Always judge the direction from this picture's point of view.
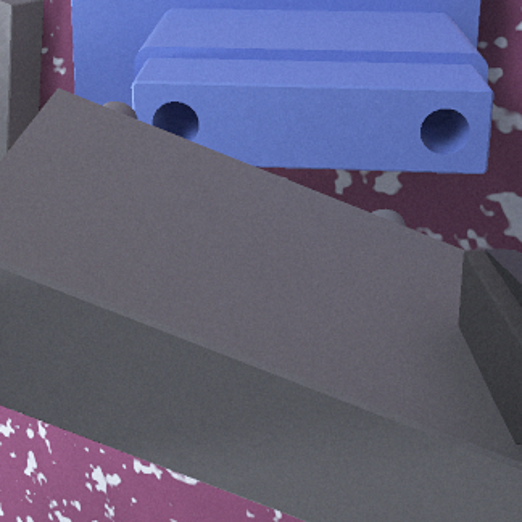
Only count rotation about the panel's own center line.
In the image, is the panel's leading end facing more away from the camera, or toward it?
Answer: away

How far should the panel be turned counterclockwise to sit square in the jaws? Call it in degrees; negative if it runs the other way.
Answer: 22

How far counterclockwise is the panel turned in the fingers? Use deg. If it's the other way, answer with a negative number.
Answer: -22
